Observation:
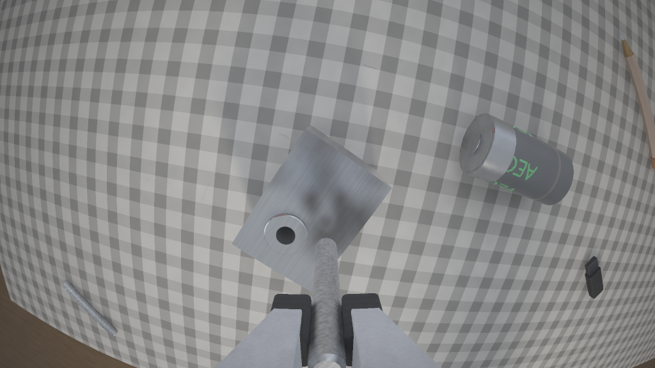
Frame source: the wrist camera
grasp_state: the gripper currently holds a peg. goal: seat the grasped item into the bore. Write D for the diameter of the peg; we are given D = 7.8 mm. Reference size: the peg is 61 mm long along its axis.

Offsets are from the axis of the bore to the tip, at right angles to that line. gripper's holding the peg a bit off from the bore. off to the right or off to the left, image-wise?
to the right

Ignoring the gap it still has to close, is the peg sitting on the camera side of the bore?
Yes

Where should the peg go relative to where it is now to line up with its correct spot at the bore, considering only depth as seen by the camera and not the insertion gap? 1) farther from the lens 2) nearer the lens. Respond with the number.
1

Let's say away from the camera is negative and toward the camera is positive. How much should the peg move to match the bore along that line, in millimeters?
-3 mm
